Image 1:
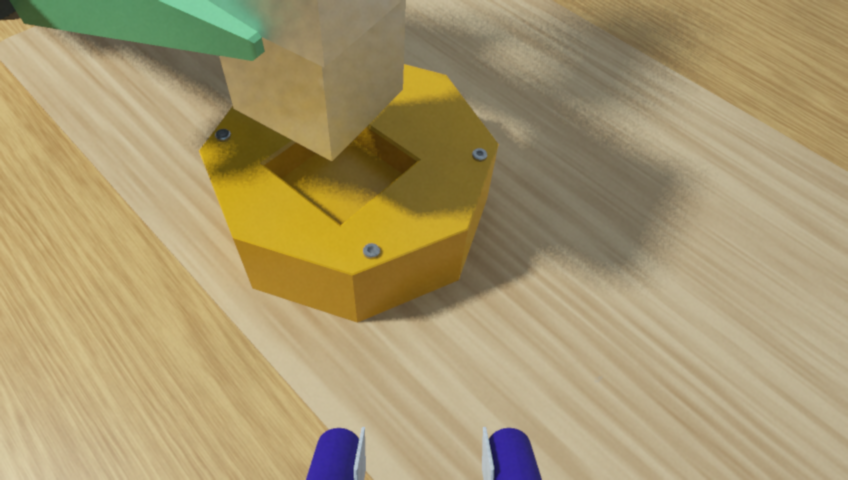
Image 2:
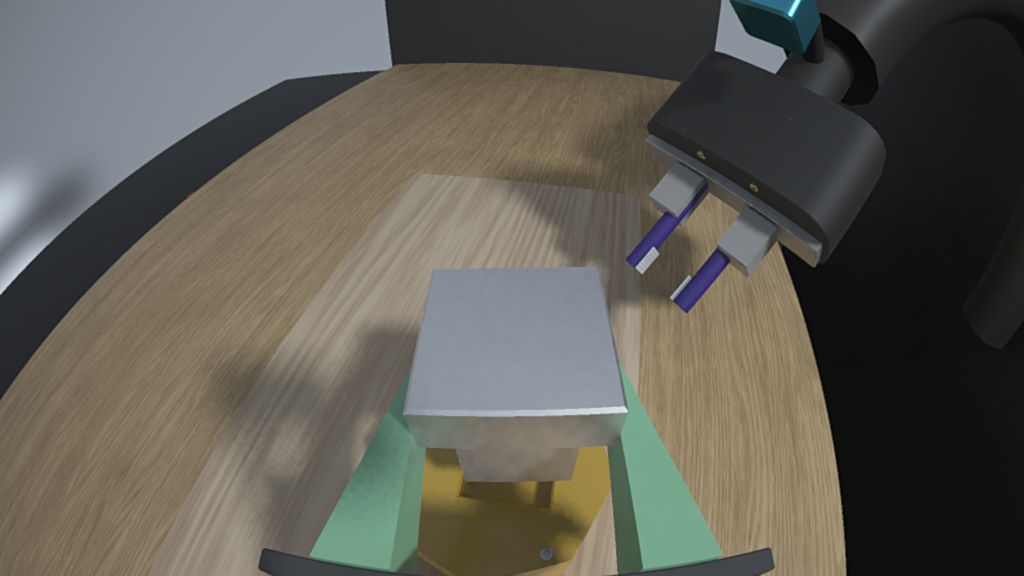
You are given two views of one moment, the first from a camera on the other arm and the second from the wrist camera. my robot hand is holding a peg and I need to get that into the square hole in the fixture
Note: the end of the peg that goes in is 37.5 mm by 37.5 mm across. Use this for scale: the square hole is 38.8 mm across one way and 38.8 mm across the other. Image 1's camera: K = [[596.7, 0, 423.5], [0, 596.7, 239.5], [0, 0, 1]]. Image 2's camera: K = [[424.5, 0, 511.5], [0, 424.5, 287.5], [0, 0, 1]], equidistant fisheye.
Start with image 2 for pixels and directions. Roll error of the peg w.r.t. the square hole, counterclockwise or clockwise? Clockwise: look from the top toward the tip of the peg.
counterclockwise

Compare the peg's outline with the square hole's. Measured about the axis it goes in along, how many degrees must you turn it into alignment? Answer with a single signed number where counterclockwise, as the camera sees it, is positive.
-9 degrees

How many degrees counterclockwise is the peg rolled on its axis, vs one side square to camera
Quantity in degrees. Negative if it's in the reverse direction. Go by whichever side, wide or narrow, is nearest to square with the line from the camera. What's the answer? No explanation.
-1

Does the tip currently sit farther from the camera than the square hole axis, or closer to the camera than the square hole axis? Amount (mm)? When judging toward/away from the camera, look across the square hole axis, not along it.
closer, 3 mm

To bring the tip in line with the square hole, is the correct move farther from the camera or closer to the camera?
farther

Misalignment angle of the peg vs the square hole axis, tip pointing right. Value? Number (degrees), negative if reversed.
1

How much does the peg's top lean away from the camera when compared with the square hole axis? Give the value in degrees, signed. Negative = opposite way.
0
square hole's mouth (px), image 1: (341, 161)
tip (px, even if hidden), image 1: (320, 101)
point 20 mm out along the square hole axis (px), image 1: (336, 120)
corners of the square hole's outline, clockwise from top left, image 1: (263, 163), (341, 107), (417, 159), (340, 223)
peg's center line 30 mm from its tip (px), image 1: (311, 19)
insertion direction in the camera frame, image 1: [-0.04, 0.56, 0.83]
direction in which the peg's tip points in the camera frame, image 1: [-0.05, 0.57, 0.82]
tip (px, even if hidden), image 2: (518, 437)
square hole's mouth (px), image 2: (510, 461)
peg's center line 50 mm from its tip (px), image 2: (516, 356)
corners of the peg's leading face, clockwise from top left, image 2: (474, 399), (561, 398), (567, 478), (469, 479)
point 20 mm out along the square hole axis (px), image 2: (509, 442)
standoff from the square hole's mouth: 29 mm
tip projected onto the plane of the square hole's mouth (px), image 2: (518, 467)
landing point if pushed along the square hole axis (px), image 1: (328, 164)
